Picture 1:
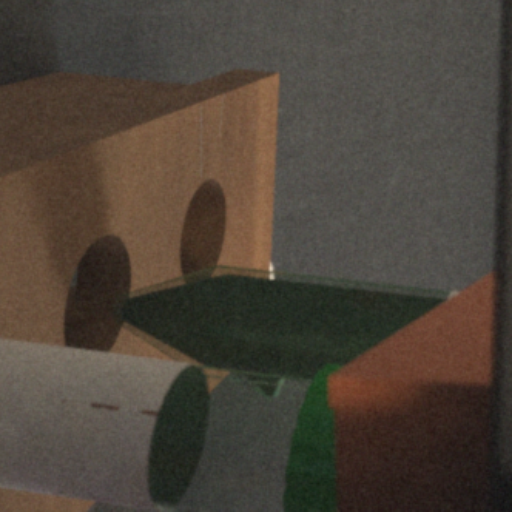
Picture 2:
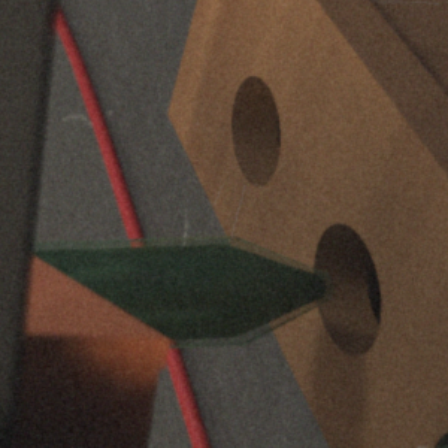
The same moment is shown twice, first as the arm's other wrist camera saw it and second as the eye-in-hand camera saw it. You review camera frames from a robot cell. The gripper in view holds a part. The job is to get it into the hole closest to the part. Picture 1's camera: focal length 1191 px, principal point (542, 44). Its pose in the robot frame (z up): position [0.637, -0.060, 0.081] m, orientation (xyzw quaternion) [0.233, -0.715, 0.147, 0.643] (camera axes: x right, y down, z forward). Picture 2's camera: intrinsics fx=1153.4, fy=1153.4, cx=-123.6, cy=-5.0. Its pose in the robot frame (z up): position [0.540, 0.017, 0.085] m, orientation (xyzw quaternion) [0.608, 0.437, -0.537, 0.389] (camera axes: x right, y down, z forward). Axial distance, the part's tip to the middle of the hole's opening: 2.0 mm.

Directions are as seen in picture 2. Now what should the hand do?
It's lined up and straight, so slide it straight in.
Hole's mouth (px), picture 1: (99, 301)
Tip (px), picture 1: (118, 308)
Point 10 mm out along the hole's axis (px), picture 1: (201, 313)
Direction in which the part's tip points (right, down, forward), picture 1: [-0.99, -0.08, 0.13]
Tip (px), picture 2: (327, 286)
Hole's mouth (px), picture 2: (345, 289)
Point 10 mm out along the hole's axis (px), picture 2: (245, 292)
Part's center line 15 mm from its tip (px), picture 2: (175, 292)
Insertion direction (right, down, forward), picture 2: [0.99, 0.00, 0.12]
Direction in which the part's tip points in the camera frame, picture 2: [0.99, -0.01, 0.12]
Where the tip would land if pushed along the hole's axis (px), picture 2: (347, 285)
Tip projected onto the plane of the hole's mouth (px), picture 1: (99, 306)
